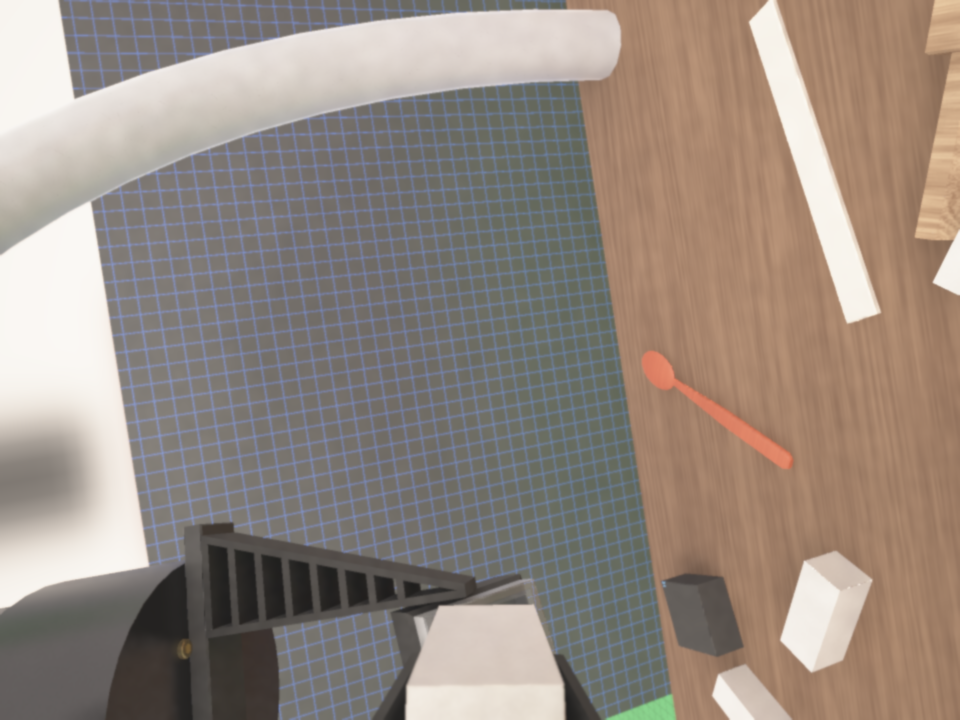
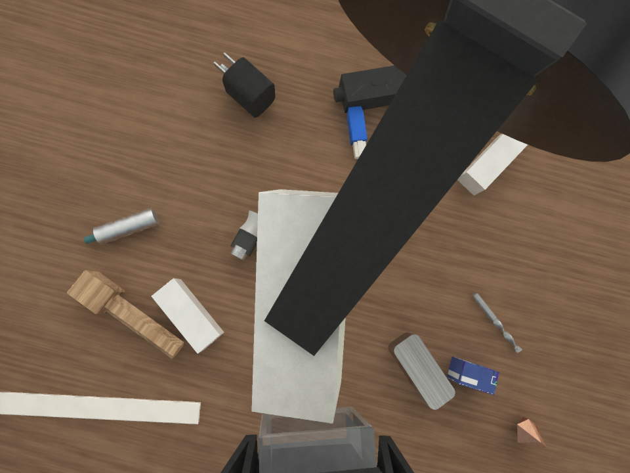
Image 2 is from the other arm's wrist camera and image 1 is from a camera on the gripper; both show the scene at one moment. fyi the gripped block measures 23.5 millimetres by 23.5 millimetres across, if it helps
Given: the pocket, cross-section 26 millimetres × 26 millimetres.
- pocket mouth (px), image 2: [311, 419]
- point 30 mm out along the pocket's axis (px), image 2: [306, 323]
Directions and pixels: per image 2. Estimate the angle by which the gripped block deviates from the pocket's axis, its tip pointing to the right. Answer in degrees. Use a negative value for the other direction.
-5
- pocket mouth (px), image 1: [498, 661]
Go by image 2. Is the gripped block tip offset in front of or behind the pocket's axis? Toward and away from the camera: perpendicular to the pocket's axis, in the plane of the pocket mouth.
in front
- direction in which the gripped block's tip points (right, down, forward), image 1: [0.01, 0.20, 0.98]
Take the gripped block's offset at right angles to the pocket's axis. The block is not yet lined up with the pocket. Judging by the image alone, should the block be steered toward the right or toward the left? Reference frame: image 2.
Toward the right
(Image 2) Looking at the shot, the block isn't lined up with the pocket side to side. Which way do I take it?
Right
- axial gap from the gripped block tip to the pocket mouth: 8 mm
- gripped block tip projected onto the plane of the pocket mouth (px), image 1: [476, 653]
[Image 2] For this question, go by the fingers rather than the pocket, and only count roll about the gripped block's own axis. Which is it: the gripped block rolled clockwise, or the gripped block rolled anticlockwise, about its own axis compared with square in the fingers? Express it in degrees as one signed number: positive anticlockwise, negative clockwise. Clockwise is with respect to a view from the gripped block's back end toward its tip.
1
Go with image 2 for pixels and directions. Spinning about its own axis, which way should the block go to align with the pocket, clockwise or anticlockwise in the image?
It should go anticlockwise.
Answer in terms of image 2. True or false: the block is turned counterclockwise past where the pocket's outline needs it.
False
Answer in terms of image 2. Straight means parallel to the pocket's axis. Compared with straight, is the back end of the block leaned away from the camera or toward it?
Toward the camera
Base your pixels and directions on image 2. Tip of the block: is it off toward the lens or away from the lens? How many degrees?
Away from the lens, 22°
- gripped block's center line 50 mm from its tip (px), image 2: [308, 237]
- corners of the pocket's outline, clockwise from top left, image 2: [271, 414], [344, 408], [359, 425], [270, 432]
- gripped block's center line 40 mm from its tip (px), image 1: [486, 715]
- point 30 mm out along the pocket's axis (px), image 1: [548, 672]
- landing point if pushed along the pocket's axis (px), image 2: [301, 423]
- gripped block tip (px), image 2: [299, 396]
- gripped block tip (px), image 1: [487, 655]
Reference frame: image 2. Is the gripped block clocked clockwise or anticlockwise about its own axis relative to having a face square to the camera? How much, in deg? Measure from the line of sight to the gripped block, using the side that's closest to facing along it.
clockwise, 10°
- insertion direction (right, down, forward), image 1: [-0.33, 0.35, 0.88]
